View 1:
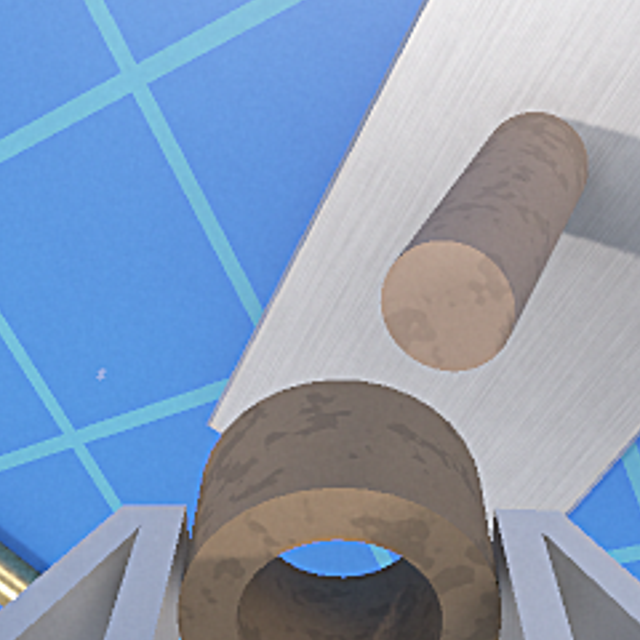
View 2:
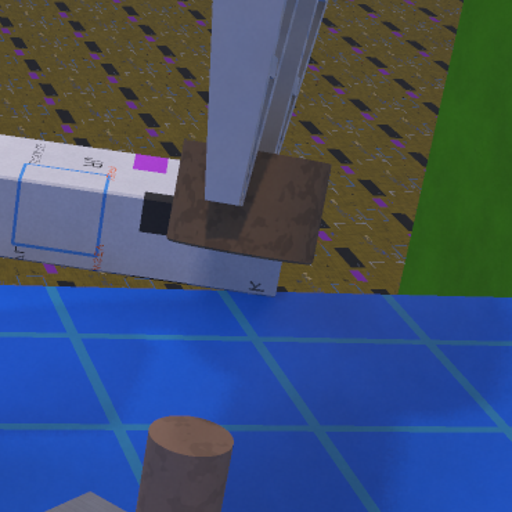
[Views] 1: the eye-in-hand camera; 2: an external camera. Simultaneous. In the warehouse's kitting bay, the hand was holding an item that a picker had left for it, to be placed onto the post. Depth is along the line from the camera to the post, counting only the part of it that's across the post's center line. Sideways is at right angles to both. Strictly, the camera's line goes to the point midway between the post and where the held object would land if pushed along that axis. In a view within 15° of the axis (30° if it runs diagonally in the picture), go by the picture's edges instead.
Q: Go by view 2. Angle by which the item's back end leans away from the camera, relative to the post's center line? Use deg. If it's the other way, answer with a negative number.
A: 18.8

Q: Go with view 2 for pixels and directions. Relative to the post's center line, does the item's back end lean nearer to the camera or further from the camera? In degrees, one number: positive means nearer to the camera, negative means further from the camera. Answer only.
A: -18.8

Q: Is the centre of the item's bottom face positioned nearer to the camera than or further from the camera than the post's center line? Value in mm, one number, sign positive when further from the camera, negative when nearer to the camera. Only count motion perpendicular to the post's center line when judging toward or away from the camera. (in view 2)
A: -0.2

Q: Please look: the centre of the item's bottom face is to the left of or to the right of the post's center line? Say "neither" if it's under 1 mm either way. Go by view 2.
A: Right

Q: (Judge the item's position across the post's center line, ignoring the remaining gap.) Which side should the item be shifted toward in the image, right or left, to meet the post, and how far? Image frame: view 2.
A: Left, 2.1 mm

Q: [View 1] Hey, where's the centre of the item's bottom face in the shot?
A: (340, 504)

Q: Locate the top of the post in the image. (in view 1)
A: (446, 308)

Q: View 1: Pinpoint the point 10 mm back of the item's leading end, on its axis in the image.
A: (339, 589)

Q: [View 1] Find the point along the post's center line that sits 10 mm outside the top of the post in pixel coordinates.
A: (415, 358)

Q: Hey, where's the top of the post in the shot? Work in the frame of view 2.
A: (191, 435)

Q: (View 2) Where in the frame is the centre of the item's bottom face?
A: (238, 252)

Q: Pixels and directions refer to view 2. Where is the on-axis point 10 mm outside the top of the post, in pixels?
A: (201, 373)

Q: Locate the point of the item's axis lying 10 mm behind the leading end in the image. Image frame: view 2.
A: (252, 179)

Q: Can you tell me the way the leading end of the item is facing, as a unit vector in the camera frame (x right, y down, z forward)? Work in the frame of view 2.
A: [-0.16, 0.98, 0.14]

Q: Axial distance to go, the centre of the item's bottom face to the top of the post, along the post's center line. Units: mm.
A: 29.1 mm

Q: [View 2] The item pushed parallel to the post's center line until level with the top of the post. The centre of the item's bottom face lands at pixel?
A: (205, 439)

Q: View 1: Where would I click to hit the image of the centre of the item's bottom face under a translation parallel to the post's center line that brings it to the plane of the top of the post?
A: (445, 330)

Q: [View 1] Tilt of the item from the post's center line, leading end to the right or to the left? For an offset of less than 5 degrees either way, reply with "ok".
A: Left

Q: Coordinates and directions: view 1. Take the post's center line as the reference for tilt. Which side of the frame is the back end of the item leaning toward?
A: Right
